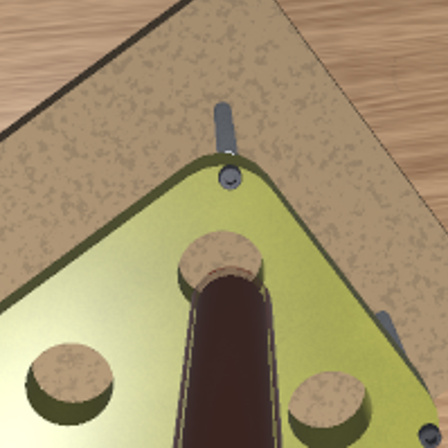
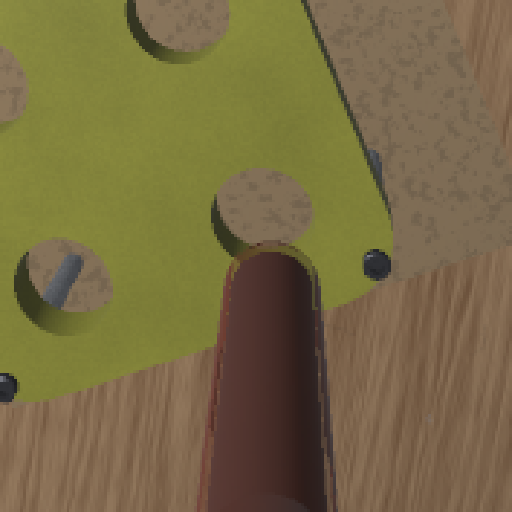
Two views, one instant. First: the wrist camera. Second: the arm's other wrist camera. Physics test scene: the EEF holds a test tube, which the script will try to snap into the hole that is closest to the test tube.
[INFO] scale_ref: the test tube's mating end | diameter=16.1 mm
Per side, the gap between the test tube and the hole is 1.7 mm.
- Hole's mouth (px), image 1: [221, 273]
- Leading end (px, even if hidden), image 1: [231, 304]
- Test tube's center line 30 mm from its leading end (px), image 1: [228, 420]
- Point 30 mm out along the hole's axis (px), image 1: [228, 375]
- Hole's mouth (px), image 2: [262, 218]
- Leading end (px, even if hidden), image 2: [272, 285]
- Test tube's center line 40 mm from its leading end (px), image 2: [267, 489]
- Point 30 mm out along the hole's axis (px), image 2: [242, 330]
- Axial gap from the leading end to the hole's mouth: 16 mm
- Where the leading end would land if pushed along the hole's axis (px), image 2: [279, 230]
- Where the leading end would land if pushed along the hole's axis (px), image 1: [227, 257]

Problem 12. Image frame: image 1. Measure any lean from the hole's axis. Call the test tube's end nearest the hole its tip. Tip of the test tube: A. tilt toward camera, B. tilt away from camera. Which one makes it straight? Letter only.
A

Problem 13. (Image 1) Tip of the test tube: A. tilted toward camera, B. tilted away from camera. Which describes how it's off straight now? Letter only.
B

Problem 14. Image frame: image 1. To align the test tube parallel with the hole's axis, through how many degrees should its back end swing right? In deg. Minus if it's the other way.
4

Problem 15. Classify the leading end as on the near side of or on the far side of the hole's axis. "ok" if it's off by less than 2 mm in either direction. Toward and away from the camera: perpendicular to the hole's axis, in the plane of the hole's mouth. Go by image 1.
Near side

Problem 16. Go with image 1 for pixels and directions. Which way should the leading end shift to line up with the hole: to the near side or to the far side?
Far side

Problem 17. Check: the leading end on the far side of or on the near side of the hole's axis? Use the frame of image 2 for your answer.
Far side

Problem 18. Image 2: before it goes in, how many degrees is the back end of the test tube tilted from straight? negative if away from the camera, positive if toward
+4°
